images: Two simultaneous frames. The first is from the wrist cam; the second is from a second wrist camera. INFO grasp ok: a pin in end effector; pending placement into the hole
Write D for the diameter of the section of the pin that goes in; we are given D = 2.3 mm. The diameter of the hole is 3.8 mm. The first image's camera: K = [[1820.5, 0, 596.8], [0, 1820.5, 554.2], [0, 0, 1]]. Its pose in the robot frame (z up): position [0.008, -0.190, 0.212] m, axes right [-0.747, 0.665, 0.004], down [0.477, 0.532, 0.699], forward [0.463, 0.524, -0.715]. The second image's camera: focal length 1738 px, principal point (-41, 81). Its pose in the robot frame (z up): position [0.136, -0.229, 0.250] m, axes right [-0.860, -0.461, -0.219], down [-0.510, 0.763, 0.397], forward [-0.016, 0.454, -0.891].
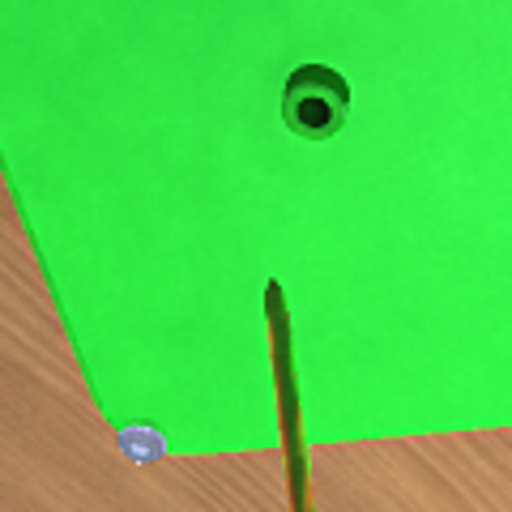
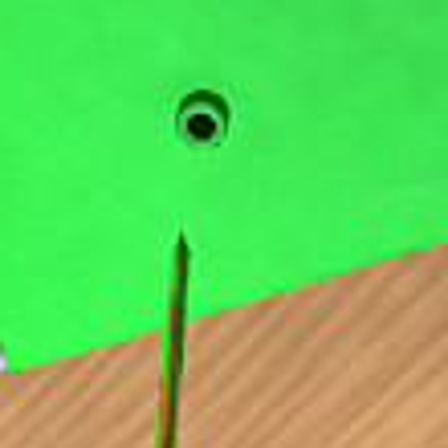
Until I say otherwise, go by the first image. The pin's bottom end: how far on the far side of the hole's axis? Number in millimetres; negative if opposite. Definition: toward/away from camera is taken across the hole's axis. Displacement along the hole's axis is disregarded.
-1
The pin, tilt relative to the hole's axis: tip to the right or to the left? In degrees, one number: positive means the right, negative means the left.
-11
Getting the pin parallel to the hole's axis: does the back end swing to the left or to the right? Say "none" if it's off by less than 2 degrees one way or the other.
left
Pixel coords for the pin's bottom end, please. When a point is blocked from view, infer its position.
(272, 277)
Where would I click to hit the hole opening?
(313, 114)
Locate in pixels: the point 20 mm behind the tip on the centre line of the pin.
(289, 408)
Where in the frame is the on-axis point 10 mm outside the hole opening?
(302, 163)
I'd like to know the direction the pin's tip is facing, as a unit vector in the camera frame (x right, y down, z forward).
[-0.20, -0.69, 0.70]
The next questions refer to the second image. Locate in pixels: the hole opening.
(201, 127)
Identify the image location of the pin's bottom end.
(182, 234)
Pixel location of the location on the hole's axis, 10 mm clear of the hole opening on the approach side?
(193, 159)
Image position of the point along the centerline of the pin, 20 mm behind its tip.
(173, 350)
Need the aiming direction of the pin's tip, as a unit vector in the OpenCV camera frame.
[0.15, -0.57, 0.81]
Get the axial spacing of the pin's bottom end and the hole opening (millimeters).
32 mm
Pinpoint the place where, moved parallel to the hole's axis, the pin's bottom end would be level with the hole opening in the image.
(206, 122)
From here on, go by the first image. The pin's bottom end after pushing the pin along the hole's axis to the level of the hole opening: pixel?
(308, 106)
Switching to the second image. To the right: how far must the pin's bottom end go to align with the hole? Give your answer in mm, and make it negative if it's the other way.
-1
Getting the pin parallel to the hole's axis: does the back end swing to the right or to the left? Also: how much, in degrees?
left, 5 degrees
